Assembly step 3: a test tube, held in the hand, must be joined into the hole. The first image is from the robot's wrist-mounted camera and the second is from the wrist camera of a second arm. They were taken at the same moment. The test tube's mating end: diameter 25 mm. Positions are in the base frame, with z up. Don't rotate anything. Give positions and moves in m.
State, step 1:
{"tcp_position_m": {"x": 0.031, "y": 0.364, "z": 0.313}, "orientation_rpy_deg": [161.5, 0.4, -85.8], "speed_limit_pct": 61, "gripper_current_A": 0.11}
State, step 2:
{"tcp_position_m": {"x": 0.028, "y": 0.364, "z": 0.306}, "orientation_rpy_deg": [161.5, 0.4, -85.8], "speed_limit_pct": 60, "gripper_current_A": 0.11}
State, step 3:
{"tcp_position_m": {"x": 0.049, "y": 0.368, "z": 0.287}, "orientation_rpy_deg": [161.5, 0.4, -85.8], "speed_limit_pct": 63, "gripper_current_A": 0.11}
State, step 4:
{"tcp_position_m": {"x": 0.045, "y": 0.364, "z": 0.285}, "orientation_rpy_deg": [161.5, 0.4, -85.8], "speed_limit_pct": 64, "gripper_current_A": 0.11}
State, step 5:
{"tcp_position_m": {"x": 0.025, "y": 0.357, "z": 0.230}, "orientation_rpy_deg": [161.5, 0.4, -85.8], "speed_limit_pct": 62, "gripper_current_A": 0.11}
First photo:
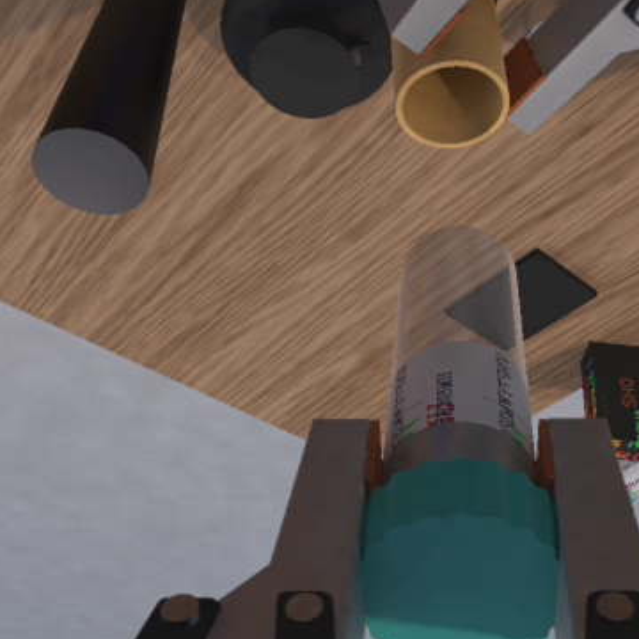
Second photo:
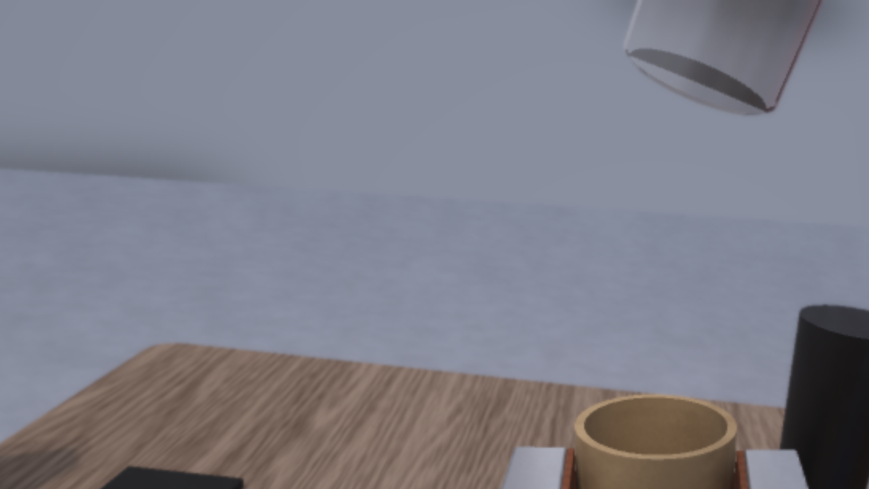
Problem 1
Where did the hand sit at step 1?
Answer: {"x": 0.031, "y": 0.364, "z": 0.313}

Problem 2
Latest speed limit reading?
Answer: 62%
